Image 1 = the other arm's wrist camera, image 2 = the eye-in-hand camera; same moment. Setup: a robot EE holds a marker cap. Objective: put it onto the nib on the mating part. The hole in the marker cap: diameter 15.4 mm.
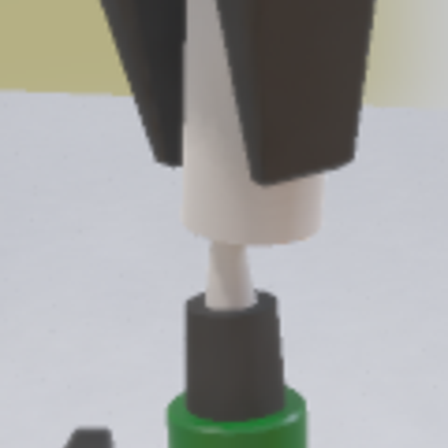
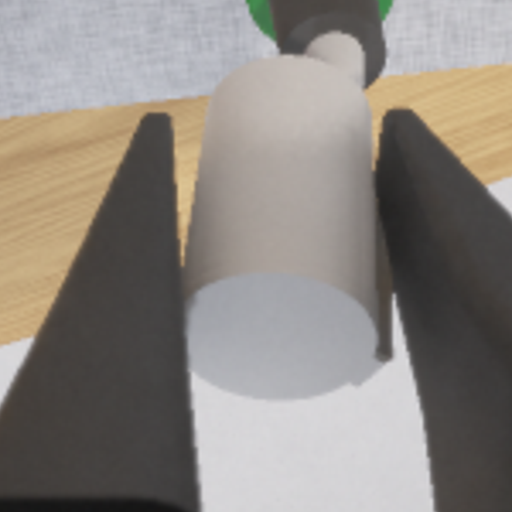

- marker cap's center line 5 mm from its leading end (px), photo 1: (253, 187)
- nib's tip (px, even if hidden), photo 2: (343, 108)
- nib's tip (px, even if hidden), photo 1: (227, 231)

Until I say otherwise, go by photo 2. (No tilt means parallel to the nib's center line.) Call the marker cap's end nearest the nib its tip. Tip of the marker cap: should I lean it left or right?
Left.

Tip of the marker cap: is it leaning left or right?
Right.
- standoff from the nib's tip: 2.3 mm
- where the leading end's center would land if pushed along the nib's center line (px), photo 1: (252, 239)
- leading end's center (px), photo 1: (251, 223)
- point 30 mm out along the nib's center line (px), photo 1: (215, 7)
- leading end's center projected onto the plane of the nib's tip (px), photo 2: (287, 108)
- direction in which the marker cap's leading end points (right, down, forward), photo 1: [-0.01, 0.89, 0.45]
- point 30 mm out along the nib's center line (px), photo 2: (375, 301)
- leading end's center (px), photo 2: (289, 121)
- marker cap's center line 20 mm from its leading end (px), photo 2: (280, 249)
